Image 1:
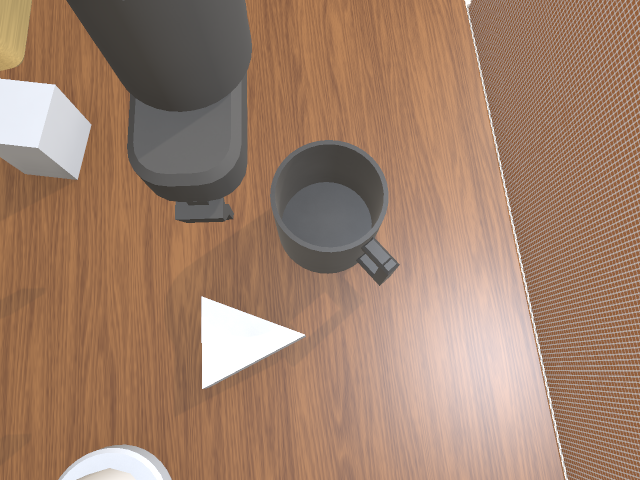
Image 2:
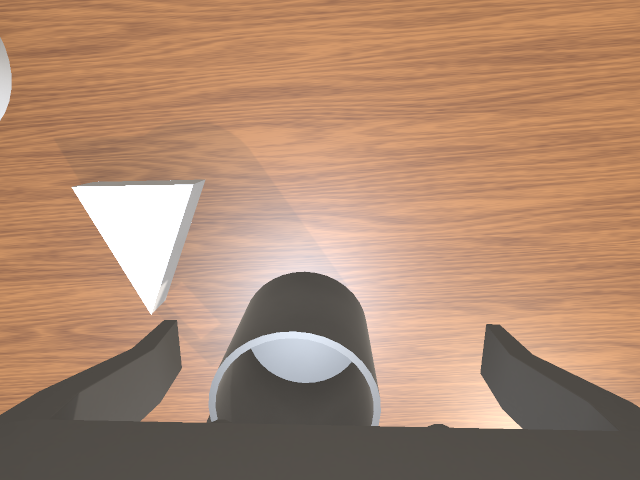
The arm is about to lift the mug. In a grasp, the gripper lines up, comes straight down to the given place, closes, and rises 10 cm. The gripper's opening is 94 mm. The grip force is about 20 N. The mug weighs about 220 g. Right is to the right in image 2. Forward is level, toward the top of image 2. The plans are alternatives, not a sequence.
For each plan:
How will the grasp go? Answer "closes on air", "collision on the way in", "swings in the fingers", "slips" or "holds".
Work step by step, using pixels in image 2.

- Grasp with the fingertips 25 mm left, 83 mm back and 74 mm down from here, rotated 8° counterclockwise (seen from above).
Open fingertips: (199, 420) and (369, 402)
Their height above the table: 65 mm
Way in: a finger hits the mug at (371, 418).
Answer: collision on the way in

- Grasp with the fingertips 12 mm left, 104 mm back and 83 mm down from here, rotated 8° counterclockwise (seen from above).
Open fingertips: (228, 440) and (389, 424)
Their height above the table: 56 mm
Way in: a finger hits the mug at (219, 446).
Answer: collision on the way in
